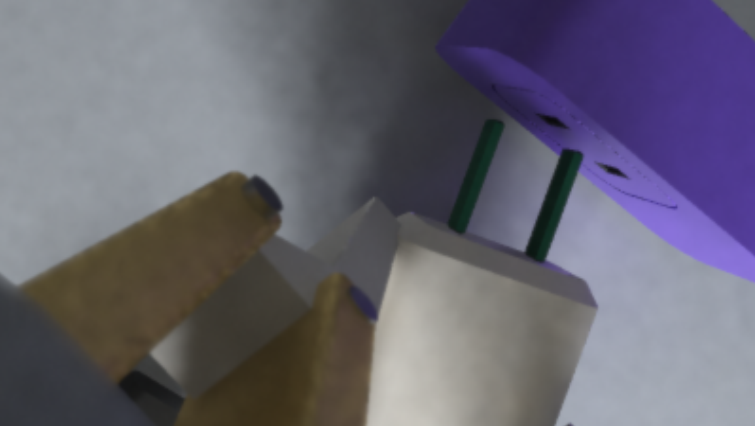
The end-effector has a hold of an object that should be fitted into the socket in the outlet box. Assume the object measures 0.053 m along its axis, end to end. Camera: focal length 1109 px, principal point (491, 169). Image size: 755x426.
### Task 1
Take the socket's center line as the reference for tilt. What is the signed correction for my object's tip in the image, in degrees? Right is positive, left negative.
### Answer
15°
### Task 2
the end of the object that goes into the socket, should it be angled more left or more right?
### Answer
right
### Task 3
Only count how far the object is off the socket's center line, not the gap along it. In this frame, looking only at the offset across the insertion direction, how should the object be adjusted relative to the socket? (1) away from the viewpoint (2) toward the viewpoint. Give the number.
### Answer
1
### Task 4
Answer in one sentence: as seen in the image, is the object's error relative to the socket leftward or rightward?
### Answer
Its error is leftward.
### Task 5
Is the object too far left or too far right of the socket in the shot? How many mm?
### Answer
Left, 6.6 mm
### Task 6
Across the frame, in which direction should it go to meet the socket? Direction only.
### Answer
right
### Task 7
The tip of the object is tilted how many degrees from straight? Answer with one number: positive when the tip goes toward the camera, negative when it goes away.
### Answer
+6°
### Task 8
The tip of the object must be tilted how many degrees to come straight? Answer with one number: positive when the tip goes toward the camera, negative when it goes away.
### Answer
-6°
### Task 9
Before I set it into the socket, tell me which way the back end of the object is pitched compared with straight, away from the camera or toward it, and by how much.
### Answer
Away from the camera by 6°
